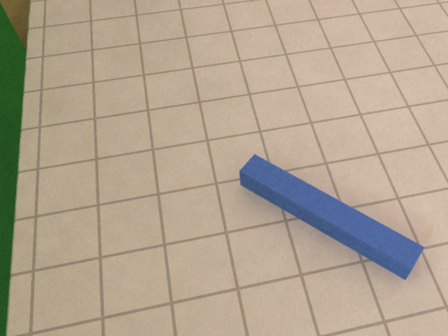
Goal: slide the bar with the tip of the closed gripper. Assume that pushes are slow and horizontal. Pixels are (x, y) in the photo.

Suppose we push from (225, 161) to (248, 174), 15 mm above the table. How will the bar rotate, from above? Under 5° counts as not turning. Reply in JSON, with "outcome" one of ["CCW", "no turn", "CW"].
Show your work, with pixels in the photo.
In the photo, it goes mostly right.
The center of mass is at (326, 214).
The push's line passes through the center of mass.
Pushing right, through the center of mass, slides it with almost no turn.
Answer: {"outcome": "no turn"}
